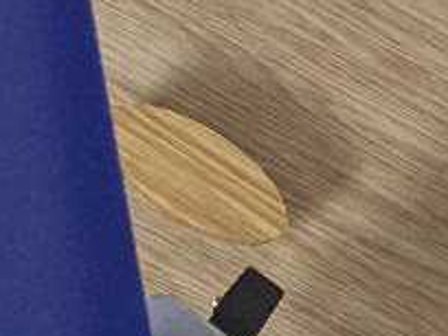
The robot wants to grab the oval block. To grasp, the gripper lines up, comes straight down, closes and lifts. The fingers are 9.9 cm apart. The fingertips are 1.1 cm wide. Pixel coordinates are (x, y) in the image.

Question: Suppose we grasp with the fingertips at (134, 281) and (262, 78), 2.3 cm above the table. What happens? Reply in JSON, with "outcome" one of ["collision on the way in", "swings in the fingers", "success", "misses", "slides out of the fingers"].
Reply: {"outcome": "success"}
